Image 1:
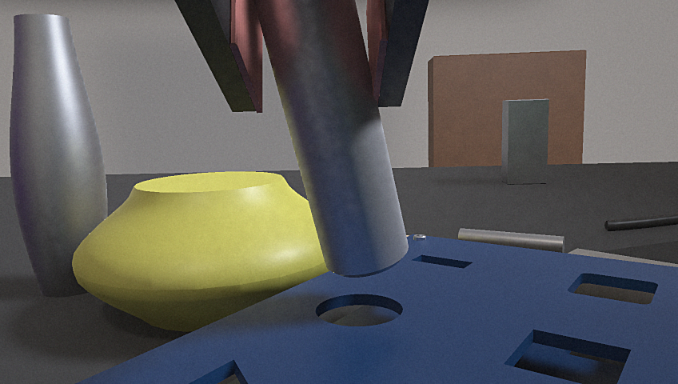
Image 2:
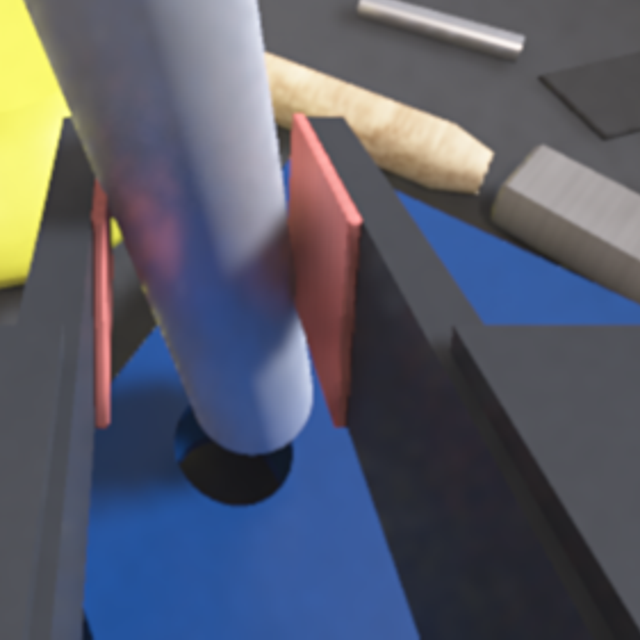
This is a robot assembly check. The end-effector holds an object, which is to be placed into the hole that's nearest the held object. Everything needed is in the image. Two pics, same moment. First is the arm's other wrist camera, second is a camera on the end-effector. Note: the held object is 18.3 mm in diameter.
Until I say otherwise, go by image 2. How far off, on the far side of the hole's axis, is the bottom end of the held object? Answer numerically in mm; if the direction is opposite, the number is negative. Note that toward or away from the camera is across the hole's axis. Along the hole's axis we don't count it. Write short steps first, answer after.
Image 2: leading end at [251, 392], hole at [233, 444]
Image 1: leading end at [367, 259], hole at [359, 309]
Let g be the gap along the axis, d the offset away from image 2's camera, and s the offset to the right in image 2
s ≈ 1.6 mm
In image 2 it looks 7.6 mm out along the axis: 0.46 g + 0.89 d - 0.01 s = 7.6
In image 1 it looks 10.5 mm out along the axis: 0.93 g + 0.35 d - 0.08 s = 10.5
Solving: g = 10.2 mm, d = 3.3 mm
So: 3.3
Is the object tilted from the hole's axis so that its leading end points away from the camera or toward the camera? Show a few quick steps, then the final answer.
Leading end at [251, 392]
50 mm back along its center line: [205, 224]
If it were straight, that would be at [287, 164]
The difference has a component of 64.3 px toward the camera
At about 6.56 px/mm, that's 64.3 / 6.56 = 9.8 mm
Its back end leans asin(9.8 / 50) = 11° that way, so its leading end points away from the camera
So: Away
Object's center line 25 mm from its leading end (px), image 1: [341, 149]
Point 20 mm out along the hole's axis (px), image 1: [356, 217]
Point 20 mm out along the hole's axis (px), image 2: [243, 374]
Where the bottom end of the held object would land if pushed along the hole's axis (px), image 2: [246, 426]
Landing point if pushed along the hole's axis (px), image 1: [369, 303]
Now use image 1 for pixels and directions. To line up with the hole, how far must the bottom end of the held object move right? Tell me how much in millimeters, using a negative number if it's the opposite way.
-2.2
